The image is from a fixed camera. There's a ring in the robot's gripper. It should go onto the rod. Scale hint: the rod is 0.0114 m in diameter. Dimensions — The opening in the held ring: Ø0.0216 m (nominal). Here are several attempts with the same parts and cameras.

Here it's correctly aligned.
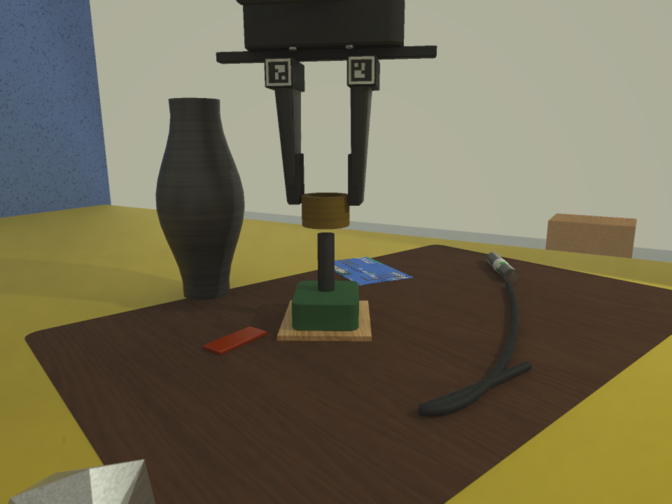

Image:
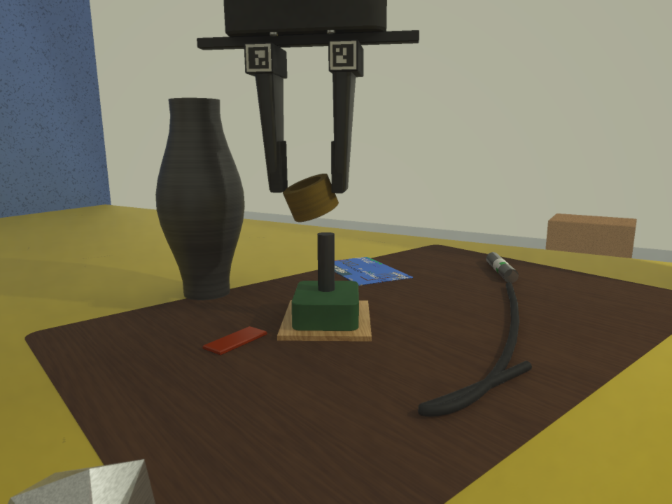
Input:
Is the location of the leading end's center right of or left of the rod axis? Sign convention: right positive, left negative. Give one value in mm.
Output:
-5.9
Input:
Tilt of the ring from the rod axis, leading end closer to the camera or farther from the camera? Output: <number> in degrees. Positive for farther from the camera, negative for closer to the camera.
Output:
+8
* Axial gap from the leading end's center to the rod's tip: 14.8 mm

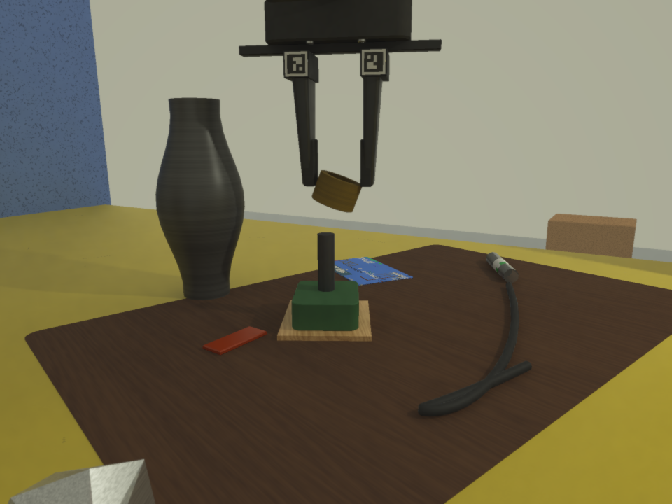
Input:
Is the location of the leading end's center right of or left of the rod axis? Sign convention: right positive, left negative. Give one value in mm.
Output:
+4.5
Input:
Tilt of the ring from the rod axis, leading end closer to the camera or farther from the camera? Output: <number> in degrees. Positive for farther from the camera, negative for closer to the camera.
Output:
+3
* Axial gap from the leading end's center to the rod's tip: 15.5 mm

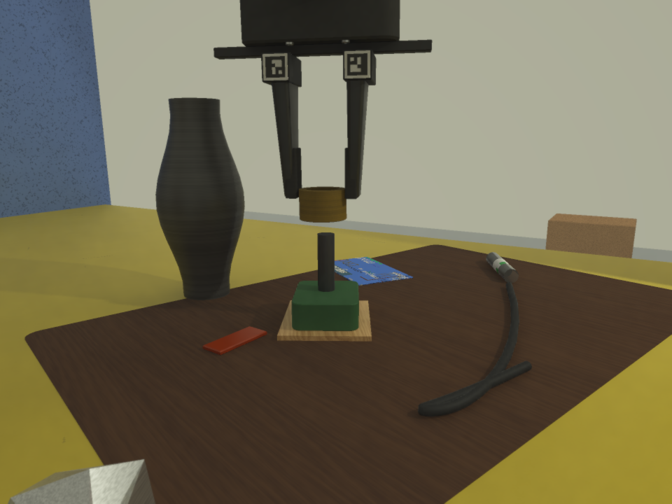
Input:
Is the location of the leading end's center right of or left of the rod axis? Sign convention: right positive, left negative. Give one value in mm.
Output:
-1.7
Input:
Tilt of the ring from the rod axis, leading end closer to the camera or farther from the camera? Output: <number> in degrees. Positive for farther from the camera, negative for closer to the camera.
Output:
0
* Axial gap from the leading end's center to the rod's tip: 9.4 mm

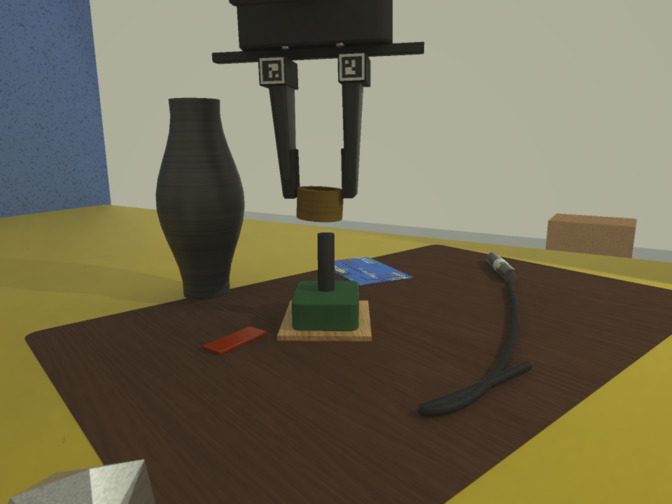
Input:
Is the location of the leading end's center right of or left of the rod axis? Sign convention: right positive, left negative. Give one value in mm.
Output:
-4.3
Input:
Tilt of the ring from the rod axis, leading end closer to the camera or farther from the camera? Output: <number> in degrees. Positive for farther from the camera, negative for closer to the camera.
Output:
+1
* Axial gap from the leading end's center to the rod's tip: 8.7 mm

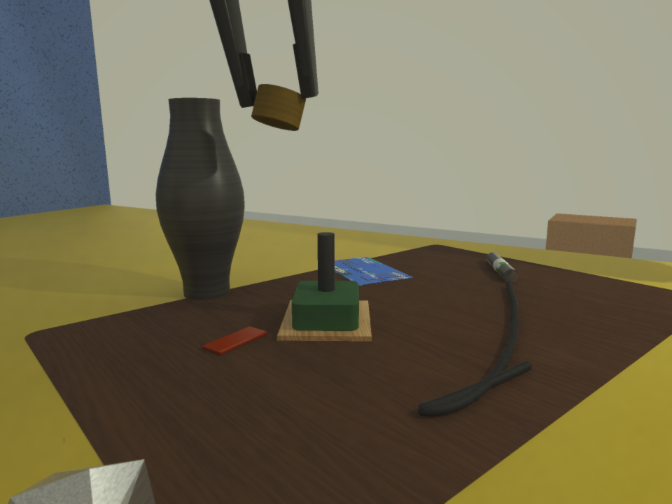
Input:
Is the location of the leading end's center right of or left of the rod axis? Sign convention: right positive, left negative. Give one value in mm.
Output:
-31.5
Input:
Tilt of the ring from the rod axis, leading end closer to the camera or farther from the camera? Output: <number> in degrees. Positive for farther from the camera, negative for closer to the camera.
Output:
-9
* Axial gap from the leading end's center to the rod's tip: 71.0 mm

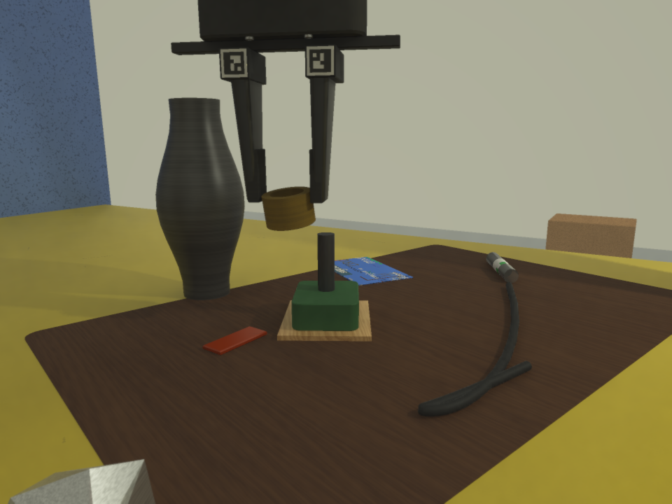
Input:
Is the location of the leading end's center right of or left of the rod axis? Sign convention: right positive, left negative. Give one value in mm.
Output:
-22.2
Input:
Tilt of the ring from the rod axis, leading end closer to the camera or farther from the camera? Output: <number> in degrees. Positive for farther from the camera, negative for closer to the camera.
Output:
+6
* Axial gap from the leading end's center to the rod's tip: 9.3 mm

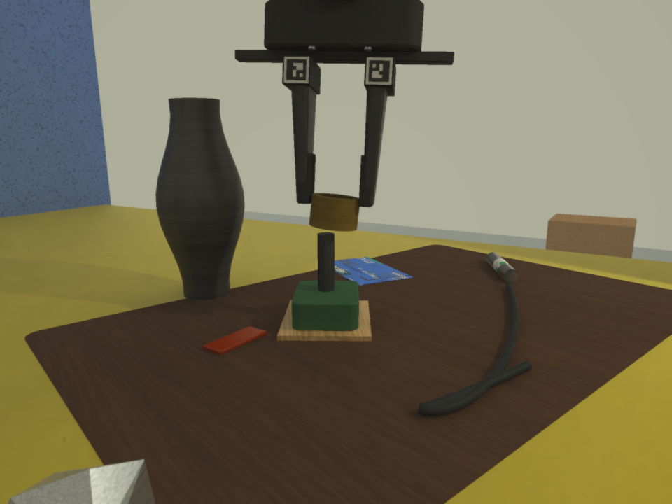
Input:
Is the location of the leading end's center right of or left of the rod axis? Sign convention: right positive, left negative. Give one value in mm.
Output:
+4.7
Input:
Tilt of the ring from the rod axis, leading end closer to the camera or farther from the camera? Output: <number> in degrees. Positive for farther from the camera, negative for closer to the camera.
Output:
-1
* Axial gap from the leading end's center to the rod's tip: 5.5 mm
